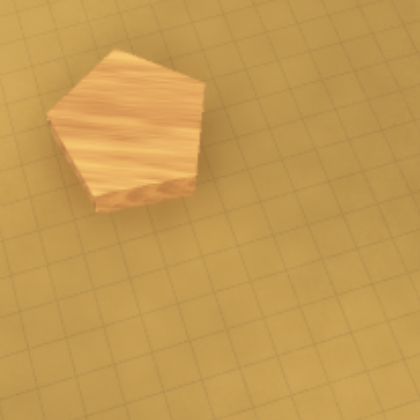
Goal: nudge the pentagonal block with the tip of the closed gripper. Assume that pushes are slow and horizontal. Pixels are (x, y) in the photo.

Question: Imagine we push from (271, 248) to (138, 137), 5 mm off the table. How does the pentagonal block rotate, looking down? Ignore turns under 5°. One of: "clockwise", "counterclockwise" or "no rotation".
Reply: no rotation
